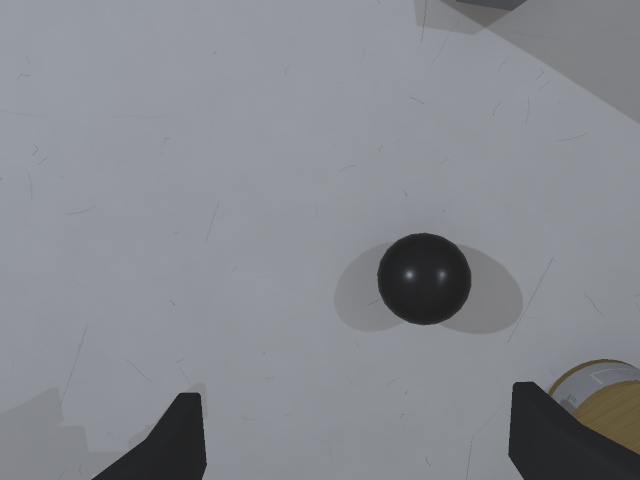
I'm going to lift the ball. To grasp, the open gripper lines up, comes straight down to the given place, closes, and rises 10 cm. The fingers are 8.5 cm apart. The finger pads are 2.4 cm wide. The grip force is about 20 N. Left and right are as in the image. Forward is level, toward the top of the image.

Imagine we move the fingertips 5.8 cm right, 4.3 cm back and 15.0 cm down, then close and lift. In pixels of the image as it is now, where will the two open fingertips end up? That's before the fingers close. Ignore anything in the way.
[358, 343] and [492, 339]

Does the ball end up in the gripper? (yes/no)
no
